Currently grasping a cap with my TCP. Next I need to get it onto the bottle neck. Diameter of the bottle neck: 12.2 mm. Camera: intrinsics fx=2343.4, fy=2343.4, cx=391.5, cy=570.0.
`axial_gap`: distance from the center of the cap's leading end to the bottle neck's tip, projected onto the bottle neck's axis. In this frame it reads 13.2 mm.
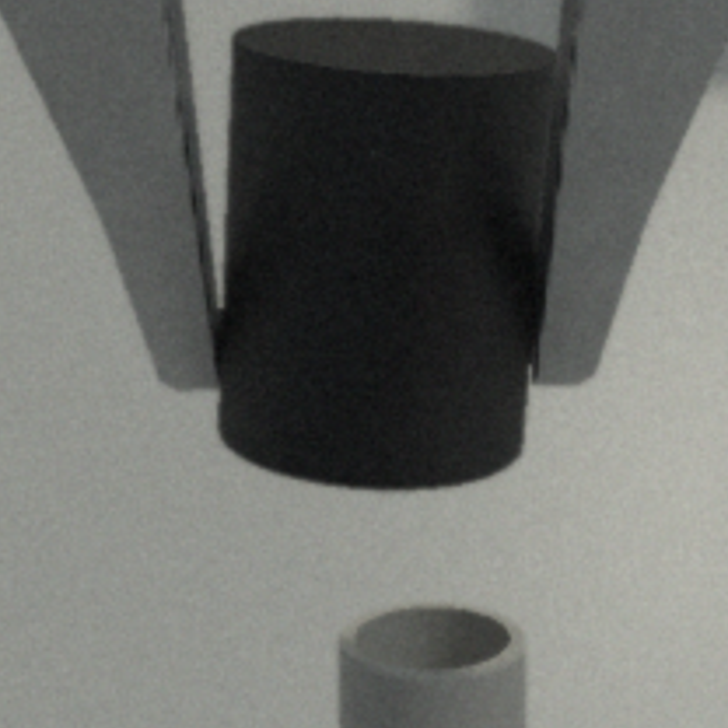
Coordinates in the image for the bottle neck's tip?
(432, 637)

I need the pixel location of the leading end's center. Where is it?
(370, 439)

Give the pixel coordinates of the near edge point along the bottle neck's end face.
(433, 677)

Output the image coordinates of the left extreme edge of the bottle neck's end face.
(337, 638)

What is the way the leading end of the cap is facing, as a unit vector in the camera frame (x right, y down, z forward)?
[-0.06, 0.92, 0.38]

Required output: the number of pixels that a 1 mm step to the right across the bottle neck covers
15.7

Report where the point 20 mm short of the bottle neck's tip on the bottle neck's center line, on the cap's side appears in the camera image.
(430, 335)

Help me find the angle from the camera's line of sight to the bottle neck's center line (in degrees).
66°

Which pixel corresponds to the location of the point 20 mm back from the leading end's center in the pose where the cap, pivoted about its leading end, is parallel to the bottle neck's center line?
(365, 116)

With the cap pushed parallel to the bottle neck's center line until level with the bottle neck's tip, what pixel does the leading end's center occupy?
(373, 635)

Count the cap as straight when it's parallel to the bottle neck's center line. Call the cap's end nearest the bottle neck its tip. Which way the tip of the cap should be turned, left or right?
It should be turned to the right.

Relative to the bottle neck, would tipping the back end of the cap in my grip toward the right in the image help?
No

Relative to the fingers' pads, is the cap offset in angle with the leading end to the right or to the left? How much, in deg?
Left, 4°

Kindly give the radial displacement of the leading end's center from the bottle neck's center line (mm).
3.8 mm
